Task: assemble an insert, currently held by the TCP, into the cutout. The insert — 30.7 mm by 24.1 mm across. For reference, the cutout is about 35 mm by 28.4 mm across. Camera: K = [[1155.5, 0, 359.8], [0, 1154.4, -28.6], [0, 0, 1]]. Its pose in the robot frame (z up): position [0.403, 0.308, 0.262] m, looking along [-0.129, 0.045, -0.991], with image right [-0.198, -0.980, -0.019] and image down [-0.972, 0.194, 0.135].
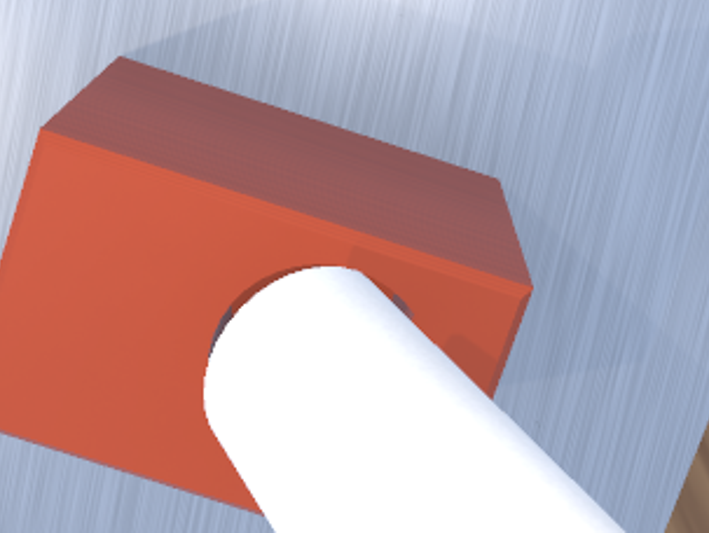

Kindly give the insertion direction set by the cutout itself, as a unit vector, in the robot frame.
[0.00, 0.00, -1.00]
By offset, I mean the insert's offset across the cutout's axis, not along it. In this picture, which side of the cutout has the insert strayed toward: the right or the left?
It has strayed toward the left.
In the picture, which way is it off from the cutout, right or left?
left
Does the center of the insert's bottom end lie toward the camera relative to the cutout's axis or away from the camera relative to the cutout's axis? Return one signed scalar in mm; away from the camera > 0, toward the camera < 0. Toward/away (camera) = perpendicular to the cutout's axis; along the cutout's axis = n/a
-8.1
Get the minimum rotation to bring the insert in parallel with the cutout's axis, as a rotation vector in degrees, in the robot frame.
[-27, 12, 0]
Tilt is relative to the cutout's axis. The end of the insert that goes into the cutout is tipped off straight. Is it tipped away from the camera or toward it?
toward
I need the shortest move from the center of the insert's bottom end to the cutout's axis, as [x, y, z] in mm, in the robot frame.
[-8.5, 0.3, 0.0]
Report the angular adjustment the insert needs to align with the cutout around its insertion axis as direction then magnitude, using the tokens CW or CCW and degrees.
CW 19
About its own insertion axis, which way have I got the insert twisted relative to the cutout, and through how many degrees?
Counterclockwise, through 19 degrees.
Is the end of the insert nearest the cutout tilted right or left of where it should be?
left
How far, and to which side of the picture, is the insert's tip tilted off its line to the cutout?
29° to the left
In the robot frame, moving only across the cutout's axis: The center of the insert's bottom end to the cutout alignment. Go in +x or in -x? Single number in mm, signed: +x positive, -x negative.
-8.5
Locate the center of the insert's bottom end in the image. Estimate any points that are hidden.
[304, 364]
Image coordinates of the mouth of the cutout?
[319, 372]
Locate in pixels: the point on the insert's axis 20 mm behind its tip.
[370, 446]
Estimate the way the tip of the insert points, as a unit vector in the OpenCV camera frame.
[-0.46, -0.23, 0.86]
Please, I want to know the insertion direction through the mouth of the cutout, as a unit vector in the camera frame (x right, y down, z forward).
[0.02, -0.13, 0.99]
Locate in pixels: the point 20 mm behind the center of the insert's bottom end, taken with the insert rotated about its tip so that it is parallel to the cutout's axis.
[293, 439]
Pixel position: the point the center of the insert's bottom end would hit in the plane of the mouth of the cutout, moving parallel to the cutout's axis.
[310, 320]
